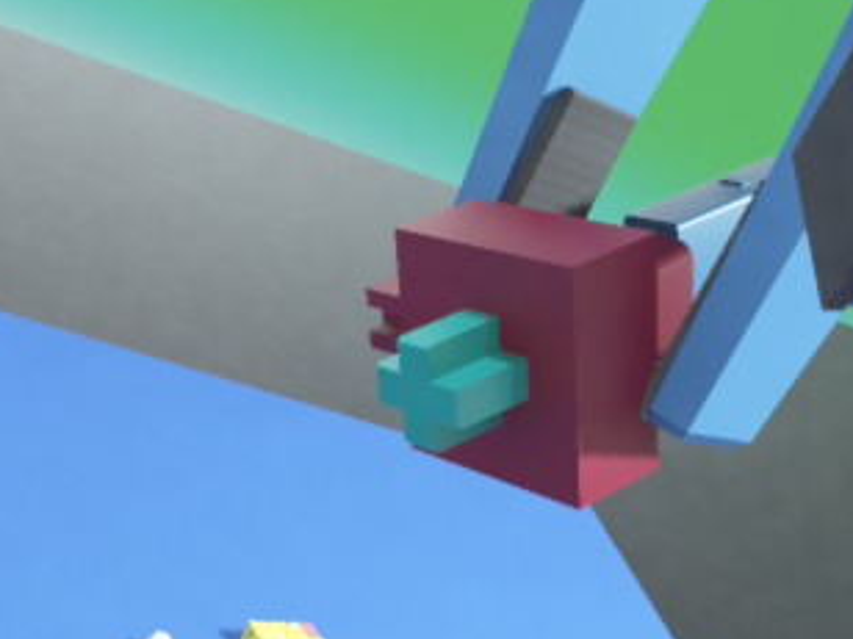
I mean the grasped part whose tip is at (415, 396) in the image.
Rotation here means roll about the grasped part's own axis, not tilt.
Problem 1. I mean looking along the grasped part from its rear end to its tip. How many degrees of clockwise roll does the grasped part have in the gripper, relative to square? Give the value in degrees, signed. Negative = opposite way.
16
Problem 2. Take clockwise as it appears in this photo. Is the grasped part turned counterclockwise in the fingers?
yes
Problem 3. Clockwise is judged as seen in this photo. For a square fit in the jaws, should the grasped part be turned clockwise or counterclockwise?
clockwise
